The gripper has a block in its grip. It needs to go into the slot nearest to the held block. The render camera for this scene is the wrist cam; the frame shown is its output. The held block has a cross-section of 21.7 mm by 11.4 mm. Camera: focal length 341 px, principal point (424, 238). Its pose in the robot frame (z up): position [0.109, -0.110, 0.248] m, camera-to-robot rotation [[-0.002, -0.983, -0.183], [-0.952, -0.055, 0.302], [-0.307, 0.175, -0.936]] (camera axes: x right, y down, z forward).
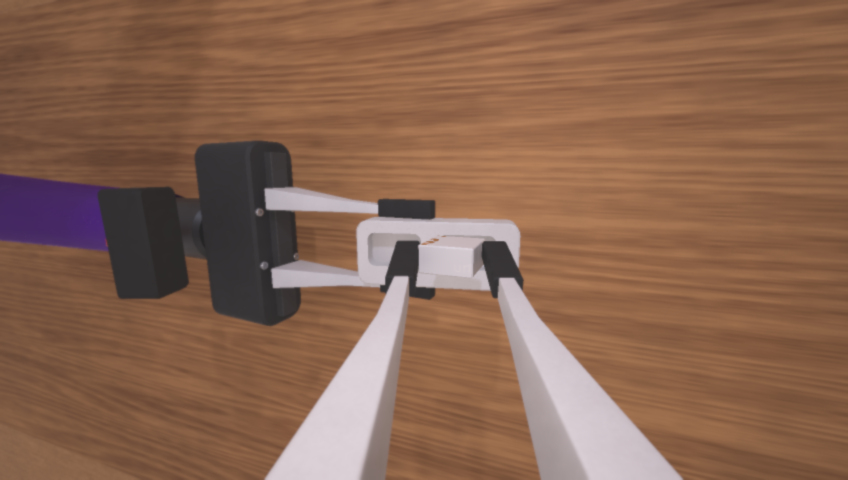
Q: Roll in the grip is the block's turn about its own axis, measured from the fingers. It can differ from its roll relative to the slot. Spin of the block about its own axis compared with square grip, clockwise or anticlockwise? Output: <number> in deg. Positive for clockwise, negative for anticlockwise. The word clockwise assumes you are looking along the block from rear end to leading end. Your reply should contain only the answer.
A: 0

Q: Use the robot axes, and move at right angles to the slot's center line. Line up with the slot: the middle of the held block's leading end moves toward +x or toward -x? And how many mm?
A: -x, 5 mm

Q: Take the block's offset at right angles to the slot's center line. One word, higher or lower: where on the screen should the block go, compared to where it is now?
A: lower

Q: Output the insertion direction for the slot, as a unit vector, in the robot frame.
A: [0.00, 0.14, -0.99]

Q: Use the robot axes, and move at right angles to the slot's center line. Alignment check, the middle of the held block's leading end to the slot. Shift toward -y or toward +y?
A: -y

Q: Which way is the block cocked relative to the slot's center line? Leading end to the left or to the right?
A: right

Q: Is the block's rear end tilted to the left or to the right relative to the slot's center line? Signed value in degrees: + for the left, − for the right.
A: 11

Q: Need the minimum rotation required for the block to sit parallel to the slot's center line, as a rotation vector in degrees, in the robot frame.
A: [11, 0, 0]

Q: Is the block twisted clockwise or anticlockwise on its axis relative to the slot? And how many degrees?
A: 0 degrees

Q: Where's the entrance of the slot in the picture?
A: (467, 252)

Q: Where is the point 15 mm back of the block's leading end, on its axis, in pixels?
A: (450, 257)

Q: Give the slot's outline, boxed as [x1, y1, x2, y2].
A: [438, 234, 496, 271]

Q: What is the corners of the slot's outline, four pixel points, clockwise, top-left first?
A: (439, 234), (496, 236), (495, 271), (438, 268)

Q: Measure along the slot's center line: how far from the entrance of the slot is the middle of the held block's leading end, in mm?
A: Hard to tell from nearly end-on: probably 6 to 24 mm. A side view would help.

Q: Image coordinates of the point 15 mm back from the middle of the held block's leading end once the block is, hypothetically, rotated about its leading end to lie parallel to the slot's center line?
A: (457, 257)

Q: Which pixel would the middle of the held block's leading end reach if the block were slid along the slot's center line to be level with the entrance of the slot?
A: (462, 242)
